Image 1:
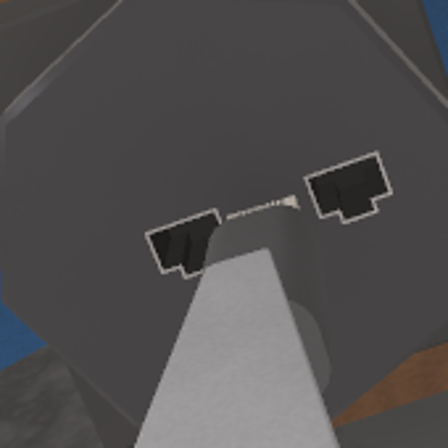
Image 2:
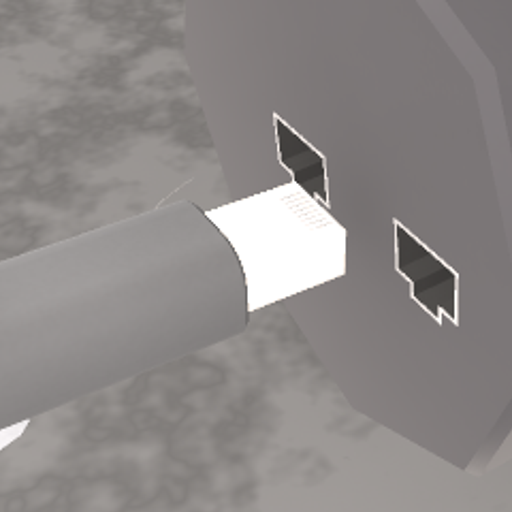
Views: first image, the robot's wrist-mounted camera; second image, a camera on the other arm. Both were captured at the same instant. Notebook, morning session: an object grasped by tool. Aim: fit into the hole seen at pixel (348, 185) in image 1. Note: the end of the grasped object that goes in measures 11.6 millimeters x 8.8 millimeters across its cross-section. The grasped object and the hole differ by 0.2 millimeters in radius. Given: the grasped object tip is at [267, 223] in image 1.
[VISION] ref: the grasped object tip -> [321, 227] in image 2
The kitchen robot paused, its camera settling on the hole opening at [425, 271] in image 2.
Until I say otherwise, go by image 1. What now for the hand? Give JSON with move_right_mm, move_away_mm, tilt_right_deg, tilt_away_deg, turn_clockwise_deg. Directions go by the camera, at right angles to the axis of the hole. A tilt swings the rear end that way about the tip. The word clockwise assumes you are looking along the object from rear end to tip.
{"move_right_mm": 14.0, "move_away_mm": -2.9, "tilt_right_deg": 1, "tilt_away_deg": 4, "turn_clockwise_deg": -3}
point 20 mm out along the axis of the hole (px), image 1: [358, 230]
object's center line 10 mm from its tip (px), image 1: [266, 242]
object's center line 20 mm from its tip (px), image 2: [179, 279]
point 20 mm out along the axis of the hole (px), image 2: [284, 338]
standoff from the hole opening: 6 mm
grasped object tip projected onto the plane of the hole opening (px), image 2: [360, 209]
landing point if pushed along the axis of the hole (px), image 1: [267, 210]
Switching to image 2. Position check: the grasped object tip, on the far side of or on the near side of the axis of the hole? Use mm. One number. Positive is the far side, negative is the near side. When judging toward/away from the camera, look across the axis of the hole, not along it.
10
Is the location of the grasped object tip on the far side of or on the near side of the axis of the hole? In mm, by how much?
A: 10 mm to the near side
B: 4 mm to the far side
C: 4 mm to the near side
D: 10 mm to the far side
D
